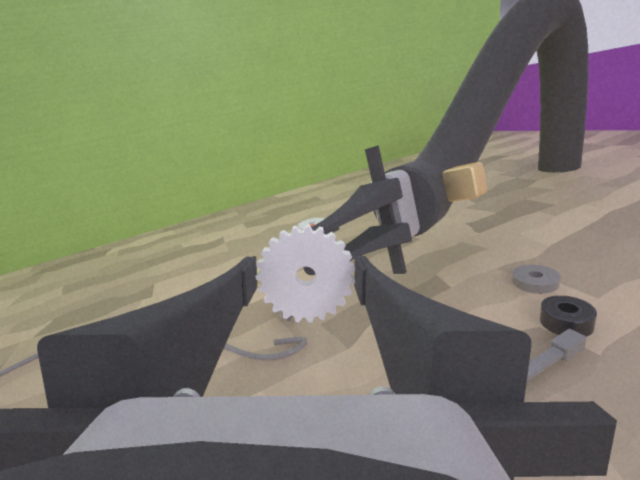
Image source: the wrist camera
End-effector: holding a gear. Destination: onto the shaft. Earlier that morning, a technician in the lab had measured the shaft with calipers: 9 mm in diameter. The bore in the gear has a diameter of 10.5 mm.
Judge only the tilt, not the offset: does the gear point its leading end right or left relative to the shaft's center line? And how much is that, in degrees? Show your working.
Leading end at (306, 271)
10 mm back along its center line: (305, 277)
If it were straight, that would be at (305, 277)
The difference has a component of 0.1 px right
At about 1.99 px/mm, that's 0.1 / 1.99 = 0.1 mm
Its tail end leans asin(0.1 / 10) = 1° that way, so its leading end points left
=> 1° left
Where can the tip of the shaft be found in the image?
(311, 268)
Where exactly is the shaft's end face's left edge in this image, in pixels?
(306, 268)
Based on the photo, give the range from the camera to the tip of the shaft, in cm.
18.0 cm
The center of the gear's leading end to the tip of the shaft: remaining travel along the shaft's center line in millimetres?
6.4 mm
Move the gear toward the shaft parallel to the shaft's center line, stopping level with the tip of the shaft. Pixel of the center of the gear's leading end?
(306, 268)
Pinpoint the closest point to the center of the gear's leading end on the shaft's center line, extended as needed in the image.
(311, 271)
